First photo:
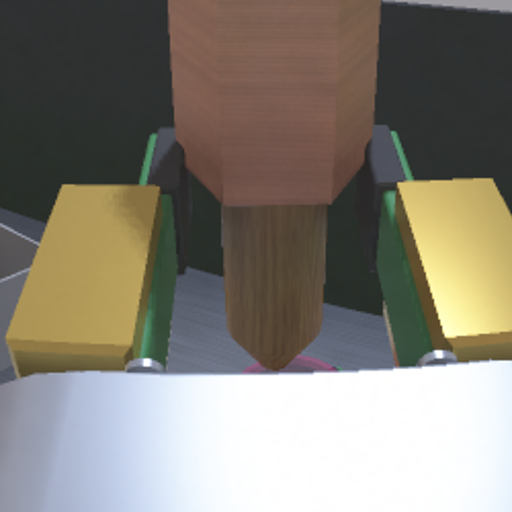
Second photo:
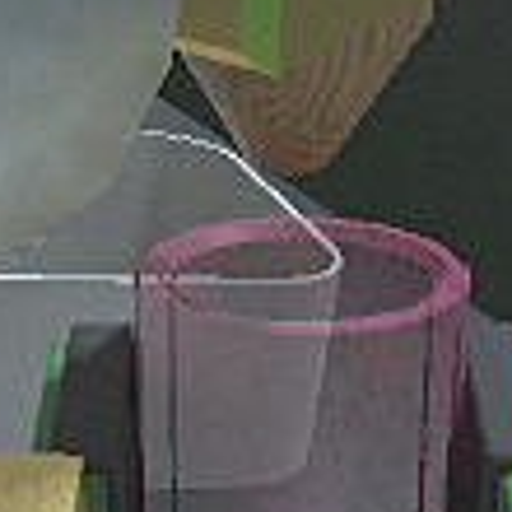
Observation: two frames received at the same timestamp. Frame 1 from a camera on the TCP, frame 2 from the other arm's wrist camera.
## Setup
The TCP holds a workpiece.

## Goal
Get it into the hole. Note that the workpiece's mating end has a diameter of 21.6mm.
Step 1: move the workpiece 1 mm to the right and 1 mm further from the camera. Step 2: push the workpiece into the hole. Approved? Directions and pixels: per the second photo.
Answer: Not yet. That move goes the wrong way. Swing the workpiece's rear end 9° further from the camera, pivoting on its tip. Shift the workpiece 1 mm to the right and 1 mm nearer to the camera. Then guide it straight in.
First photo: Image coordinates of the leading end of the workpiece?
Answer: (274,360)
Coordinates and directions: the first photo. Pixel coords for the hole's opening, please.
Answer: (285,388)
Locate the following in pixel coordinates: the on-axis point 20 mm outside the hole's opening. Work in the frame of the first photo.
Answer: (276,324)
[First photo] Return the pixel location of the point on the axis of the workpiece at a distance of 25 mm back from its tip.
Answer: (274,281)
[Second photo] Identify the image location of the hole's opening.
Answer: (301,267)
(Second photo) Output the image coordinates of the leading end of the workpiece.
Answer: (287,155)
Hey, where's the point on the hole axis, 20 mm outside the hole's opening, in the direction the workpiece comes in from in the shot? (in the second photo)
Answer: (305,29)
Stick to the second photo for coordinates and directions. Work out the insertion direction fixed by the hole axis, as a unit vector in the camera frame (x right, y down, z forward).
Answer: [-0.01, 0.97, 0.26]
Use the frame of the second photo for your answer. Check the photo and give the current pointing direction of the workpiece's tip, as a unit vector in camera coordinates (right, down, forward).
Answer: [-0.02, 0.91, 0.41]
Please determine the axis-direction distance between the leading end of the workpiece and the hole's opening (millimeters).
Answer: 9
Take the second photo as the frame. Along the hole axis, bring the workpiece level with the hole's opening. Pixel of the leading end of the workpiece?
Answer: (286,261)
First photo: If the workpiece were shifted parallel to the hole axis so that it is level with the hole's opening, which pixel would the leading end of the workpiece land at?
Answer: (278,388)
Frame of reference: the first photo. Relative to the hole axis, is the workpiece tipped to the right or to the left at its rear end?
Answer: right
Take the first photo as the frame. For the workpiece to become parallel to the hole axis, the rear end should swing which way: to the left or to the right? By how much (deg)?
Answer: 5° left
